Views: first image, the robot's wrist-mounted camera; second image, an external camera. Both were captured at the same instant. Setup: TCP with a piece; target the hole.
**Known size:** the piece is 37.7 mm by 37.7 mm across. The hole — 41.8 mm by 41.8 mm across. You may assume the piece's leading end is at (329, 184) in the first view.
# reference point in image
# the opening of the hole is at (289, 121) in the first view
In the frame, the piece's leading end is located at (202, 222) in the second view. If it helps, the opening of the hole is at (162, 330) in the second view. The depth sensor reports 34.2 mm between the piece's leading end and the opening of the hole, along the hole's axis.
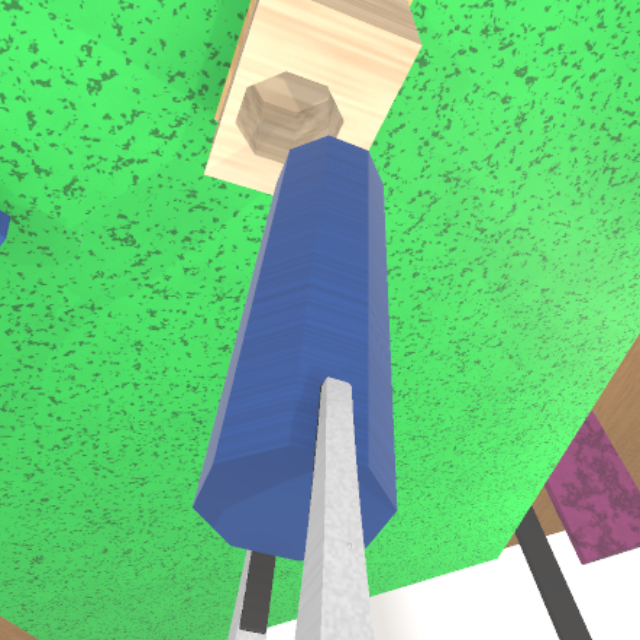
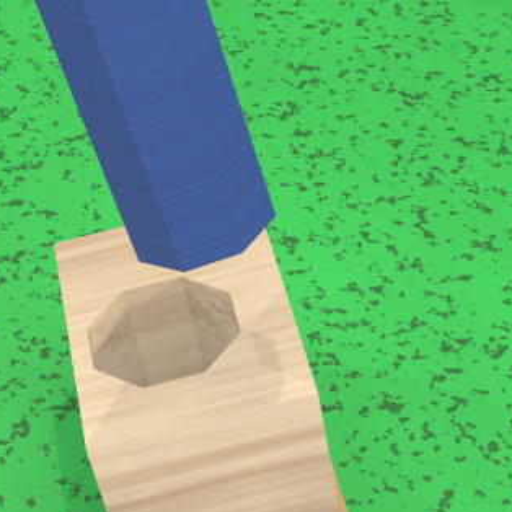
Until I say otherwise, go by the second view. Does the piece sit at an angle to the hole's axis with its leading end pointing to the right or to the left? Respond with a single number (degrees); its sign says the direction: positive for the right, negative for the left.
6
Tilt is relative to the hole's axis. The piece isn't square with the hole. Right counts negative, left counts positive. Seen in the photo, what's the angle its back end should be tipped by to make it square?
-6°
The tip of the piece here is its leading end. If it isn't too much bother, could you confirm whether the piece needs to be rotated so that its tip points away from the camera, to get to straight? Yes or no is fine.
Yes
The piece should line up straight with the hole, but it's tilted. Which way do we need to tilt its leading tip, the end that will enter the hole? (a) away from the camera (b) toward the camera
a
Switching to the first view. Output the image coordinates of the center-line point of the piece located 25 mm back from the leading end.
(325, 220)
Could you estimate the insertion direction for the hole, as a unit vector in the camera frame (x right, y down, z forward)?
[-0.05, -0.63, 0.77]
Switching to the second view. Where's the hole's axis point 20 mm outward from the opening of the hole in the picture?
(148, 277)
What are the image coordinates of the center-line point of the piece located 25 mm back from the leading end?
(175, 146)
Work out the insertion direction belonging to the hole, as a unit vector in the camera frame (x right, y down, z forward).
[0.21, 0.70, 0.68]
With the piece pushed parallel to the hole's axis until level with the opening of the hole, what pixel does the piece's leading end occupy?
(224, 316)
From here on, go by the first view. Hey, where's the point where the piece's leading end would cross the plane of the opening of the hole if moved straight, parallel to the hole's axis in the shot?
(329, 136)
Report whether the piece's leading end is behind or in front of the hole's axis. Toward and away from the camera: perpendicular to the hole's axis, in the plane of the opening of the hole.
behind
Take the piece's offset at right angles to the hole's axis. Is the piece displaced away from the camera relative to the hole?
Yes
